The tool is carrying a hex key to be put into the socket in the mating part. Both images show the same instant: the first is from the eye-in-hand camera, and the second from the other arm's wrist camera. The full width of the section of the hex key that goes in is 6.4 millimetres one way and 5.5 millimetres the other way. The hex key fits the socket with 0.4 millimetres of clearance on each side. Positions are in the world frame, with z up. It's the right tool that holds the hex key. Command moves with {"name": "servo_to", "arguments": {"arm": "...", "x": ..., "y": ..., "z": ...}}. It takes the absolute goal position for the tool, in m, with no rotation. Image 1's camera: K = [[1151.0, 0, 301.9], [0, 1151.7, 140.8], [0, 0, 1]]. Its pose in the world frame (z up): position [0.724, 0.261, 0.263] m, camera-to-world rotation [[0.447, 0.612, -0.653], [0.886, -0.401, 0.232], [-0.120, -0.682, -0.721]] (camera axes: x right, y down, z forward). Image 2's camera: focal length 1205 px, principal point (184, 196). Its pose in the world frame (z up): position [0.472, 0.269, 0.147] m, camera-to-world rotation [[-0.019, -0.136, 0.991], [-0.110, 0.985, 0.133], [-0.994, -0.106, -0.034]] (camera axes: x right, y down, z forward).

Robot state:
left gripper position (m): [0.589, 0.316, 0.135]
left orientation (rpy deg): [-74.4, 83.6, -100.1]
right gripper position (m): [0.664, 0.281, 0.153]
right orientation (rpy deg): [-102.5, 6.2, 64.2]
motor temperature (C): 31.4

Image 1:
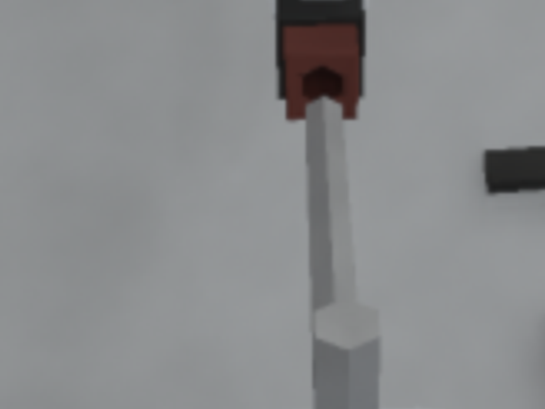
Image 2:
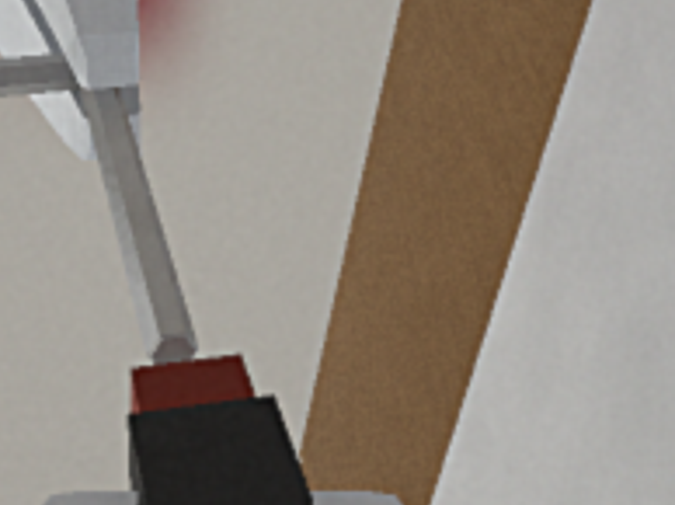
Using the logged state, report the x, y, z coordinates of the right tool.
[0.664, 0.281, 0.153]
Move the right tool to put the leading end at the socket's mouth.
{"name": "servo_to", "arguments": {"arm": "right", "x": 0.657, "y": 0.284, "z": 0.151}}
